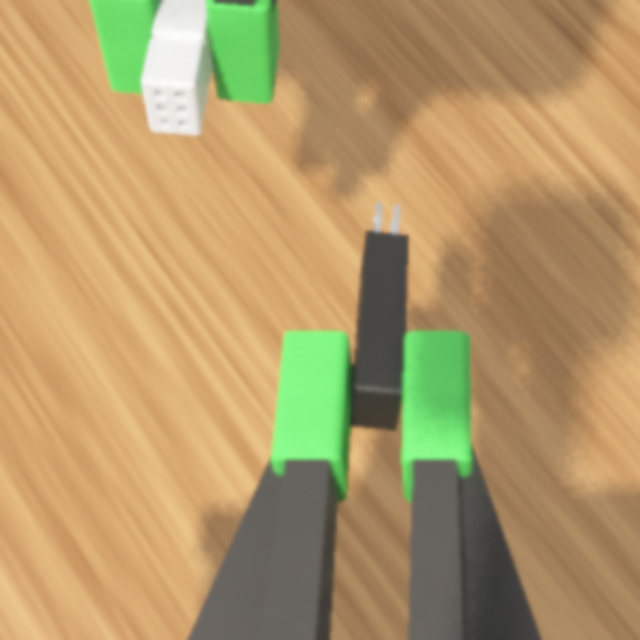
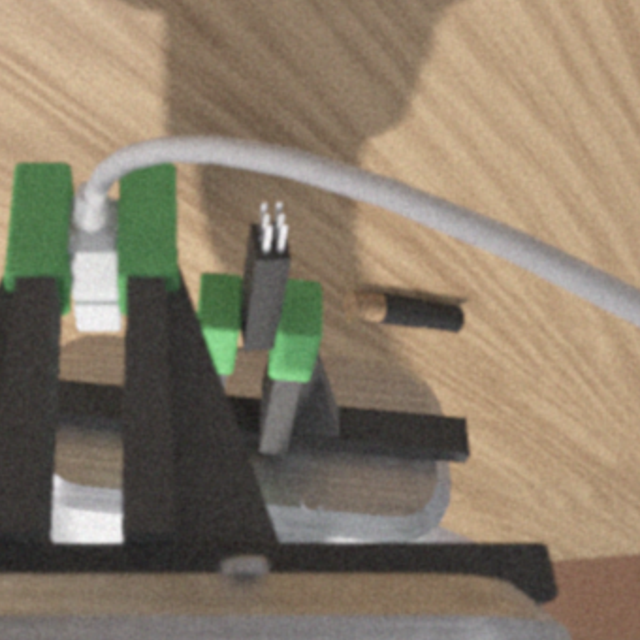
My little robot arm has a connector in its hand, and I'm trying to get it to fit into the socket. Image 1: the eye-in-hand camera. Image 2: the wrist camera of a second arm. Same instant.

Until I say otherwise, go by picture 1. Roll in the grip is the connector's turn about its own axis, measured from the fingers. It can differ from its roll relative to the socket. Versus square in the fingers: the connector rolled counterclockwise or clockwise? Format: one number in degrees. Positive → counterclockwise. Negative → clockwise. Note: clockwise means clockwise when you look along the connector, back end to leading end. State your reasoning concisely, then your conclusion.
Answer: Across its leading end, its midline runs from (374, 217) to (397, 220)
Square in the fingers, that would run from (374, 218) to (397, 218)
So it's rolled about 9° clockwise
Final answer: -9
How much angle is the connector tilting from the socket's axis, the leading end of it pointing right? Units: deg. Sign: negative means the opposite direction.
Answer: 1
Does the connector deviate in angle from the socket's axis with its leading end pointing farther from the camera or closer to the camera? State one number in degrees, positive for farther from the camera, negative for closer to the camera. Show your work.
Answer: If it were straight, the connector would be seen about 50° from end-on
It's seen about 43° from end-on
Its back end leans 50 - 43 = 7° closer to the camera, so its leading end points farther from the camera
Final answer: 7
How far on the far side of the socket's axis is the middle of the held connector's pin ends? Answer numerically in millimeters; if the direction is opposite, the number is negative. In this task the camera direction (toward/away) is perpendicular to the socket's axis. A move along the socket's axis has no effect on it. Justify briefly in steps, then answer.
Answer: Picture 1: leading end at (385, 218), socket at (171, 110)
Picture 2: leading end at (274, 213), socket at (100, 305)
Let g be the gap along the axis, d the offset away from picture 1's camera, and s the offset to the right in picture 1
s ≈ 30.4 mm
In picture 1 it looks 7.6 mm out along the axis: 0.72 g + 0.69 d - 0.1 s = 7.6
In picture 2 it looks -12.5 mm out along the axis: 0.49 g - 0.87 d + 0.01 s = -12.5
Solving: g = 0.4 mm, d = 15.0 mm
Final answer: 15.0
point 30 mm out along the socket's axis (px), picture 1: (134, 297)
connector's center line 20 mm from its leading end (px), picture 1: (380, 321)
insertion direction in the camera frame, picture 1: [0.00, -0.85, 0.53]
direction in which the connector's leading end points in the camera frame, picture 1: [0.00, -0.78, 0.63]
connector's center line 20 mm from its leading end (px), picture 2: (263, 285)
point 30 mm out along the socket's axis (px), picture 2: (107, 386)
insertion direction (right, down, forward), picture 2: [0.00, -0.61, -0.79]
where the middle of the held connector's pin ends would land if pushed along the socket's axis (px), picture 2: (274, 211)
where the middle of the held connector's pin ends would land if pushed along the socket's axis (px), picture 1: (386, 216)
